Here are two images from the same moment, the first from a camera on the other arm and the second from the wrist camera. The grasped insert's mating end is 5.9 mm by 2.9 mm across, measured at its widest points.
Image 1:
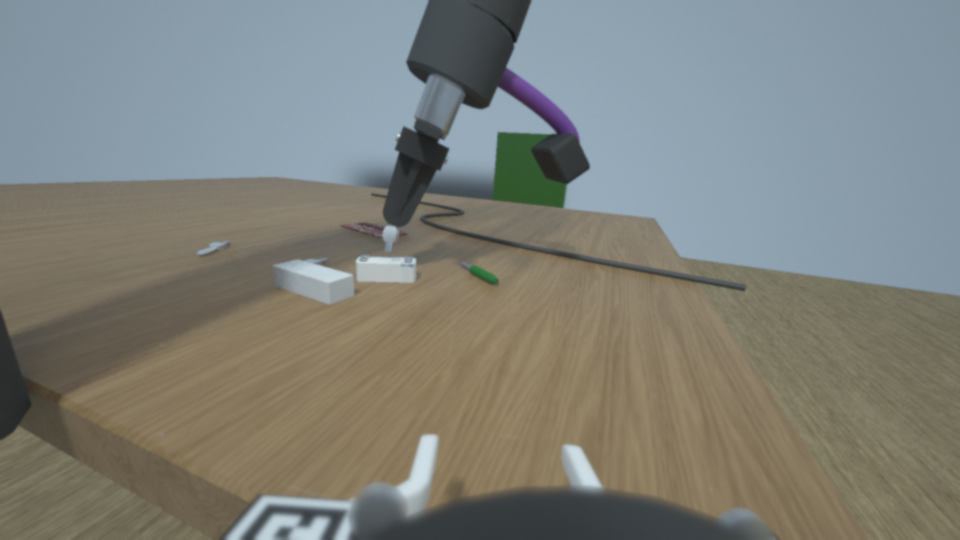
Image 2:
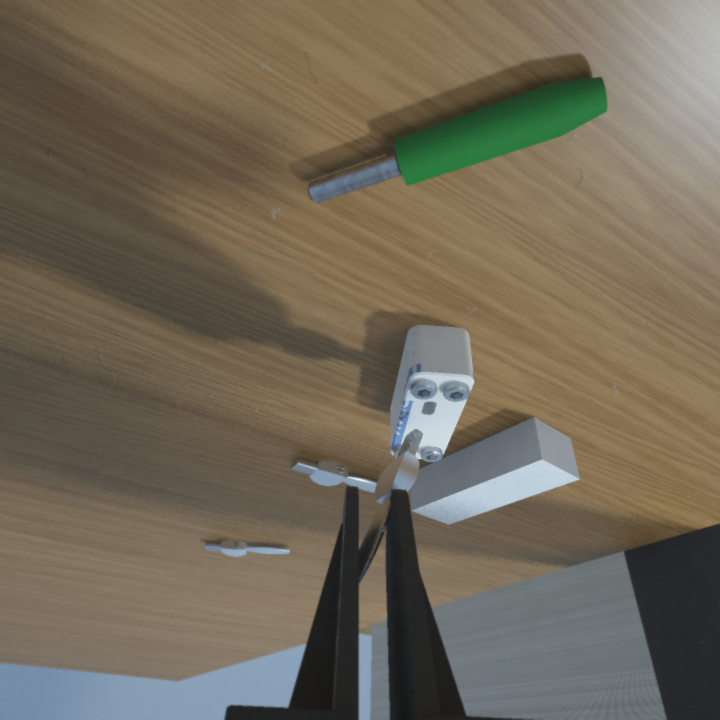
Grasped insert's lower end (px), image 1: [388, 252]
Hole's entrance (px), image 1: [396, 259]
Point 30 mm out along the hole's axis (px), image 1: [395, 221]
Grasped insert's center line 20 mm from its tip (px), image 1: [392, 227]
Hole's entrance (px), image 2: [429, 408]
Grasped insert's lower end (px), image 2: [414, 435]
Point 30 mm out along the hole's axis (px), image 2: [434, 522]
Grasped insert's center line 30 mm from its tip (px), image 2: [374, 534]
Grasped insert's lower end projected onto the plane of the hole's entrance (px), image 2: [414, 419]
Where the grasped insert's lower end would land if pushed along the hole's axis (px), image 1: [388, 258]
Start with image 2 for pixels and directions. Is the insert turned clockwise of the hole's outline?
Yes.
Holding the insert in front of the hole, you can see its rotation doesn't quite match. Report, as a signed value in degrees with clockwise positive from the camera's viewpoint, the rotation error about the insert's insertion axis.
+23 degrees
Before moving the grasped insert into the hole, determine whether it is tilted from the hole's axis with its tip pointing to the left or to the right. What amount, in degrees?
Right, 19 degrees
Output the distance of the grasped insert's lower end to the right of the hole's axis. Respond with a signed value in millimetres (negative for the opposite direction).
-4.0
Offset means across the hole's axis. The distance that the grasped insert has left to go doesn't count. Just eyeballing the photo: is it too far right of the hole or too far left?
It's too far left.
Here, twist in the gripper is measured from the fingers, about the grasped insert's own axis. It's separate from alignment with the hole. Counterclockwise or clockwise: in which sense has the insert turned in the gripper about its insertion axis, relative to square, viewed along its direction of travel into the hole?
Clockwise
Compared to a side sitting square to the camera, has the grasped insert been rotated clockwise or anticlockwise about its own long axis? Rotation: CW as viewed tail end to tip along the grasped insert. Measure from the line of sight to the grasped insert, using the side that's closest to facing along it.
Clockwise
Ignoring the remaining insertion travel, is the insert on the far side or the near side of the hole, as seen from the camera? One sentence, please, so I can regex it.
It is on the far side.
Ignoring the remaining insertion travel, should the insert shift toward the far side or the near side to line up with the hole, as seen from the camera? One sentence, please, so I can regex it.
It should shift toward the near side.
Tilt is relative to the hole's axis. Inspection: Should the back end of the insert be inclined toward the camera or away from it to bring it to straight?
The back end should be inclined 10° away from the camera.
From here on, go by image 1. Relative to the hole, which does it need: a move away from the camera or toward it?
toward
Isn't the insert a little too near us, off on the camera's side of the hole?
No
